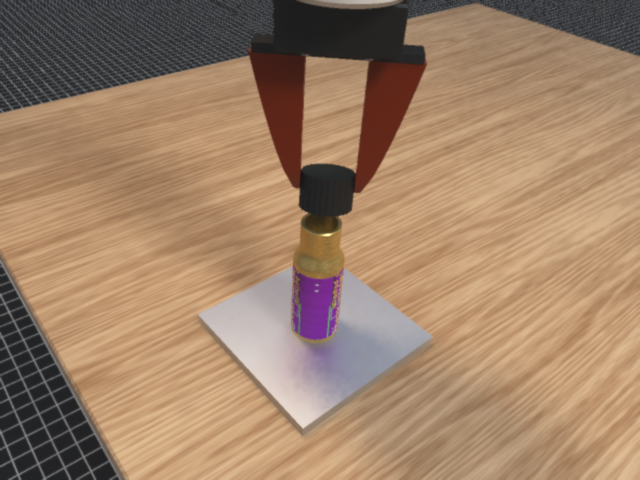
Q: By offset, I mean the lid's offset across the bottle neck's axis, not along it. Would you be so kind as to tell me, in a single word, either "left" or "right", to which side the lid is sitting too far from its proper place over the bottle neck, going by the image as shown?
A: right
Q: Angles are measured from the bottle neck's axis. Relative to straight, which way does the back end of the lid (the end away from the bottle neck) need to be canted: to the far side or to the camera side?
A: Camera side
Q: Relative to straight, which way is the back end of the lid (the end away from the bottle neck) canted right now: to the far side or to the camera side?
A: Far side
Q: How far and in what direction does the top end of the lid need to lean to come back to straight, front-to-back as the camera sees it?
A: 15° toward the camera
